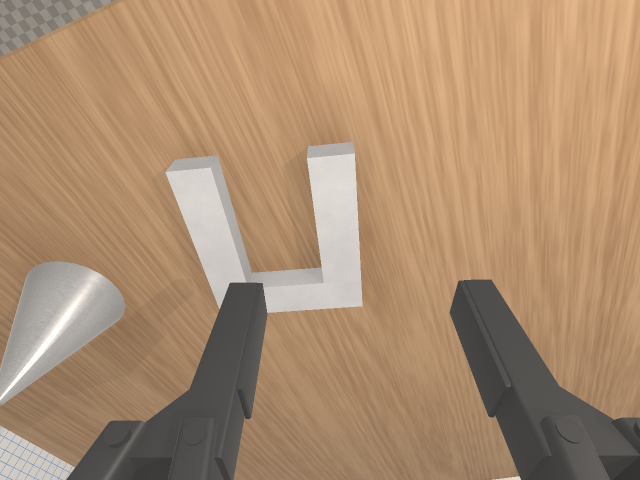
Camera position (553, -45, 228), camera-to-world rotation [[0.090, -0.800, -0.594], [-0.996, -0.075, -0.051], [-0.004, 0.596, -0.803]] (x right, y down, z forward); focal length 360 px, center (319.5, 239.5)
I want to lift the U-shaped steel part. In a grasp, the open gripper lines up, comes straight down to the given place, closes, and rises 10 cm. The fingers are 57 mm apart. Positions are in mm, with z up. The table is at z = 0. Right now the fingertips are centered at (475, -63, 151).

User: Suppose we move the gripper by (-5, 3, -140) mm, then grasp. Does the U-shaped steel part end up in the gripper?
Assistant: No

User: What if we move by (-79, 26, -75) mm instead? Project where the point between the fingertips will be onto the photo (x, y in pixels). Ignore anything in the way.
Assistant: (285, 297)

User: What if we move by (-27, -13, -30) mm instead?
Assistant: (374, 293)

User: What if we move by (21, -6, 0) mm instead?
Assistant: (392, 245)

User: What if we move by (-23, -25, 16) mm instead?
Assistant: (431, 391)

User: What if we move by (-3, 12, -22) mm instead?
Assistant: (319, 256)

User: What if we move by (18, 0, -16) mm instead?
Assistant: (363, 219)

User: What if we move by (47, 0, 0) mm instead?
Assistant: (391, 151)
